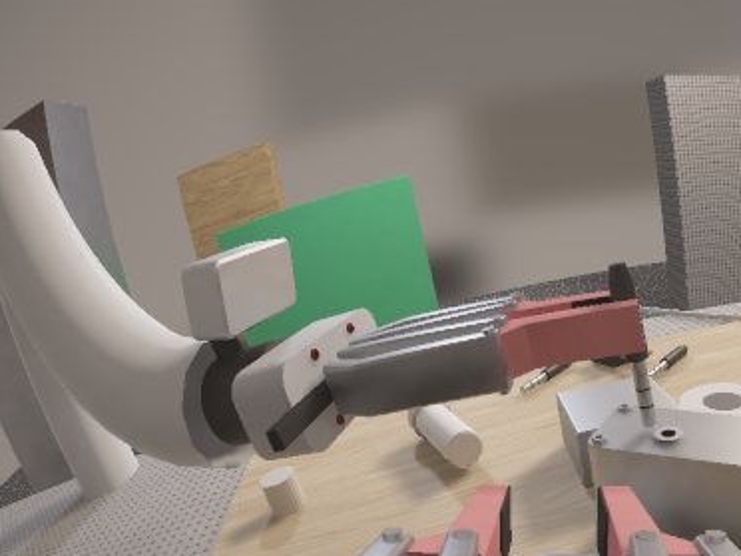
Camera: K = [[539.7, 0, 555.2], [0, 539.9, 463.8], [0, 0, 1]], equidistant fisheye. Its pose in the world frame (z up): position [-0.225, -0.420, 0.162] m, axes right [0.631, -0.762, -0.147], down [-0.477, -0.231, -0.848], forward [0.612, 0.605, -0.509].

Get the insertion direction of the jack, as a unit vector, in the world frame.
[0.00, 0.00, -1.00]
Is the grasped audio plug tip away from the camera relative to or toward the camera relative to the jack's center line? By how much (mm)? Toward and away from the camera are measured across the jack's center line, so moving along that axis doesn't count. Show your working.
Leading end at (650, 425), jack at (668, 433)
Gap along the axis ≈ 0.4 mm
Pushed straight in, it lands at (650, 426)
Its miss has a component of 8.4 px away from the camera
Scale that way ≈ 1.15 px/mm
Offset = 8.4 / 1.15 = 7.3 mm
Answer: Away, 7.3 mm
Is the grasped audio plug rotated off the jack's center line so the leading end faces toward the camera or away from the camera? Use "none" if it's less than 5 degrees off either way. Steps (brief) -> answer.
If it were straight, the grasped audio plug would be seen about 62° from end-on
It's seen about 65° from end-on
Its upper end leans 65 - 62 = 3° away from the camera, so its leading end points toward the camera
Answer: none
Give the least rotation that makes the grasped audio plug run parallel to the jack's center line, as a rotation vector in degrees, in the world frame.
[6, 1, 0]
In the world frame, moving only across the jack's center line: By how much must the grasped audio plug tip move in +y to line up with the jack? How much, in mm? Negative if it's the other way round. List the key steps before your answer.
Move right ≈ 7.4 mm, along [0.53, -0.85, 0.00]
Move away from the camera ≈ -7.3 mm, along [0.85, 0.53, 0.00]
y: 7.4 × -0.85 + -7.3 × 0.53 = -10.2 mm
Answer: -10.2
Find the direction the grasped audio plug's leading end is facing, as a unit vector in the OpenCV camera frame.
[0.24, 0.86, 0.46]
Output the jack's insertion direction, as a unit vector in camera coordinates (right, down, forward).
[0.15, 0.85, 0.51]
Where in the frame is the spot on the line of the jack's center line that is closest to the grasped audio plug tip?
(668, 432)
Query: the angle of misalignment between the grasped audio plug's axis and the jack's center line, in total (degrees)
6 degrees
